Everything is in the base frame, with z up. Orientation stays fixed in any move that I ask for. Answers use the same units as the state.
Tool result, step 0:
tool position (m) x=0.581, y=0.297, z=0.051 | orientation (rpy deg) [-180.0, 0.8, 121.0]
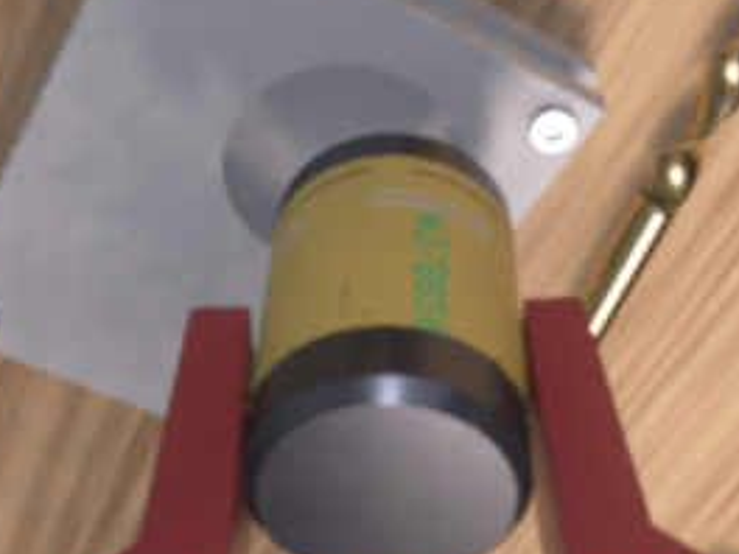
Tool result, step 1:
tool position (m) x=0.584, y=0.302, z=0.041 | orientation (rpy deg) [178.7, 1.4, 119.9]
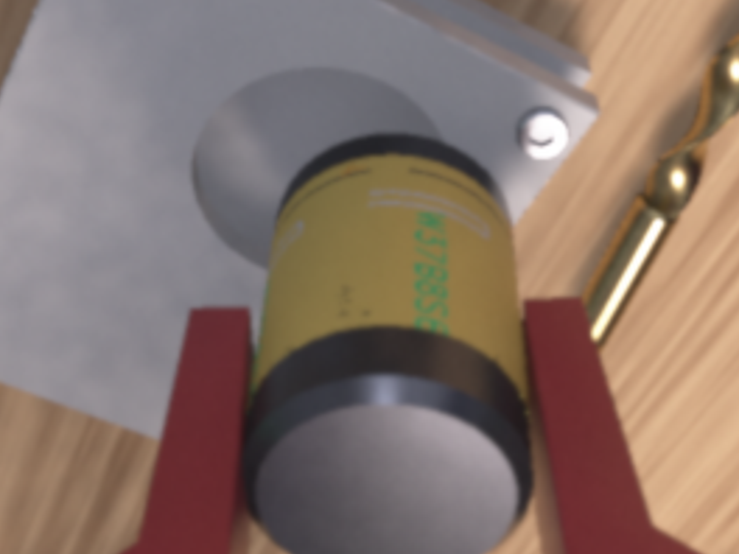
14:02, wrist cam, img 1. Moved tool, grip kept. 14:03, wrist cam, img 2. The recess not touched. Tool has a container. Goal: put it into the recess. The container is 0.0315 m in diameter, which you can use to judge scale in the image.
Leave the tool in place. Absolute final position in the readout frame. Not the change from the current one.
x=0.584, y=0.302, z=0.041
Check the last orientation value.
[178.7, 1.4, 119.9]
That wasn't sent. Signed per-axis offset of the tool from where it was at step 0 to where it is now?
x=0.003, y=0.005, z=-0.010
